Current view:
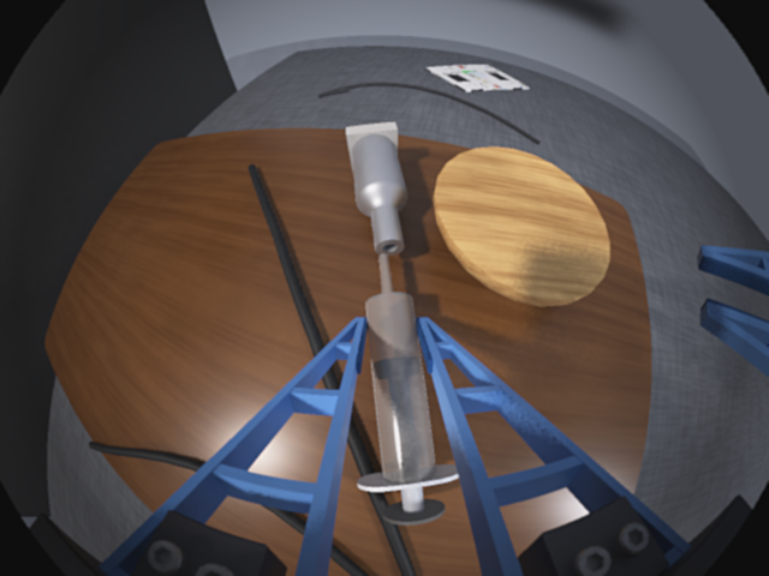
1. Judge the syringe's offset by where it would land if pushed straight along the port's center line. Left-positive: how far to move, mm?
-3.5 mm
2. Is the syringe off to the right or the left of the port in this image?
The left
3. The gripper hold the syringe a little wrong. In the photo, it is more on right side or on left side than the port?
Left side
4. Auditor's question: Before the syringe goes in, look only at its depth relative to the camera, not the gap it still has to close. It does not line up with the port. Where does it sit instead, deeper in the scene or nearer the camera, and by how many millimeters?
Deeper in the scene, 1.9 mm
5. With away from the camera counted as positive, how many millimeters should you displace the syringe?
-1.9 mm
